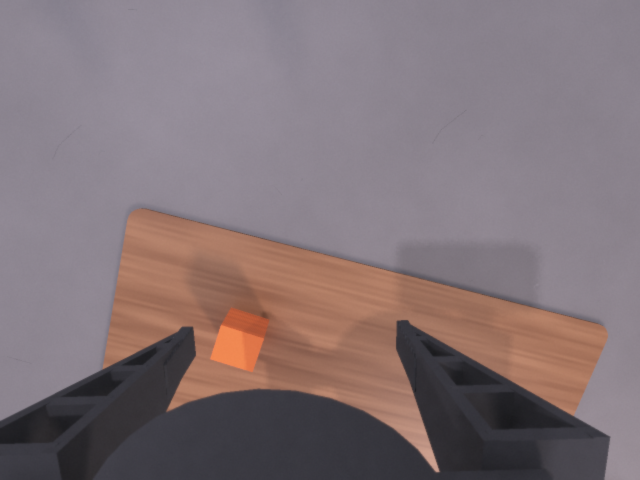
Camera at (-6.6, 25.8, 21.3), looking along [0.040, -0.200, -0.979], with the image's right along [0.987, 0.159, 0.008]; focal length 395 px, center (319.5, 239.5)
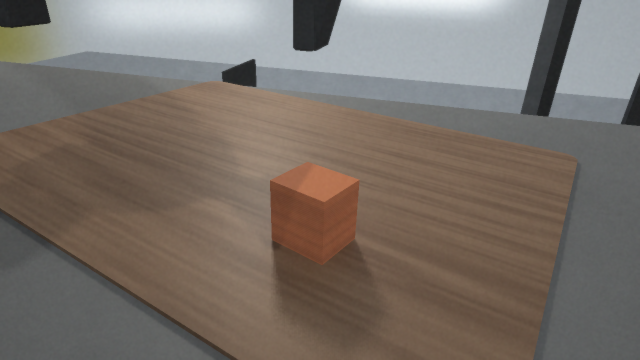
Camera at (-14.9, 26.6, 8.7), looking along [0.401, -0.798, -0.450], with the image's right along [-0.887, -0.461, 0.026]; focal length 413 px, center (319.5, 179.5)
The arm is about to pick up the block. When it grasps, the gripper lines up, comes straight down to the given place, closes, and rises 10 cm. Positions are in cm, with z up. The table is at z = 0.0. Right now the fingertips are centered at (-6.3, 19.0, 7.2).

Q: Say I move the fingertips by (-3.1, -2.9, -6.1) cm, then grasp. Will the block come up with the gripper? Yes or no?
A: Yes

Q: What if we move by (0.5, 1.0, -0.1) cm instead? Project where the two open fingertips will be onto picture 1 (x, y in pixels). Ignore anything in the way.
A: (211, 317) and (414, 311)

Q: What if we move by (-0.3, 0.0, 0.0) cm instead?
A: (186, 339) and (387, 333)

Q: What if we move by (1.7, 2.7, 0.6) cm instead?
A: (245, 286) and (460, 280)

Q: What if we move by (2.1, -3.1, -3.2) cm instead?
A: (252, 375) and (412, 370)
